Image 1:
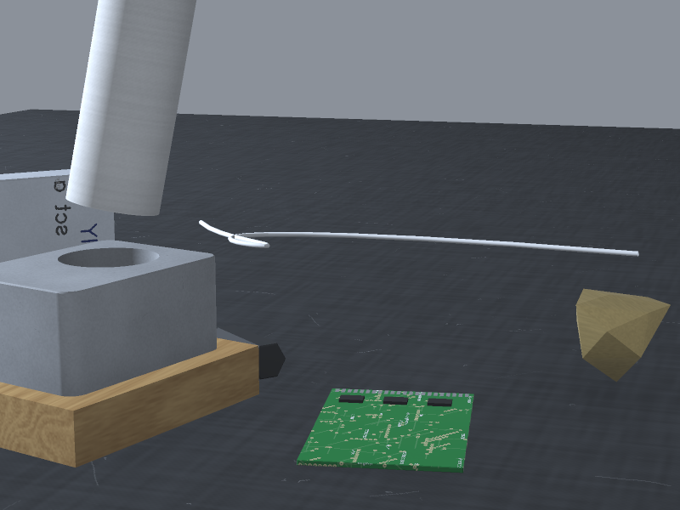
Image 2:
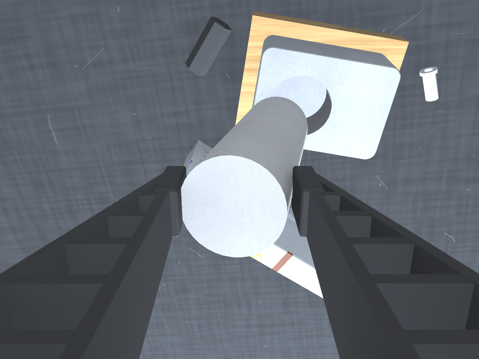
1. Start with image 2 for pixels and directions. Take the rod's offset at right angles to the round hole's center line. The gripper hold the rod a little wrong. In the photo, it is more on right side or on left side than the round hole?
Left side
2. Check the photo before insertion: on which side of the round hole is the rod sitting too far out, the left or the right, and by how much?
The left, 12 mm
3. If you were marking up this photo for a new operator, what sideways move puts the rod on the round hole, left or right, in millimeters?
Right, 12 mm
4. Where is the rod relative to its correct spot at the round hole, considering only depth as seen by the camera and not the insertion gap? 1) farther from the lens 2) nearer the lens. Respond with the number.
1
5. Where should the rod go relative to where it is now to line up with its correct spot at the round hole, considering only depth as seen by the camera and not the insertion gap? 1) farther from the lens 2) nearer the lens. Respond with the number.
2
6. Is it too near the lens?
No
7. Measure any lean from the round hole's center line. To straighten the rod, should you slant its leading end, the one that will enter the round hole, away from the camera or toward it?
toward
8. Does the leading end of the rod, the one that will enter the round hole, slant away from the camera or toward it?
away
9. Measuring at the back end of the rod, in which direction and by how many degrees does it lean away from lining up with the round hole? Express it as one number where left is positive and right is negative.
+6°
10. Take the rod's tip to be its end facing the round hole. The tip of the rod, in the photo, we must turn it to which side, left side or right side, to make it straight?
left
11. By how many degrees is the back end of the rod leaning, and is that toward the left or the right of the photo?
6°, toward the left.
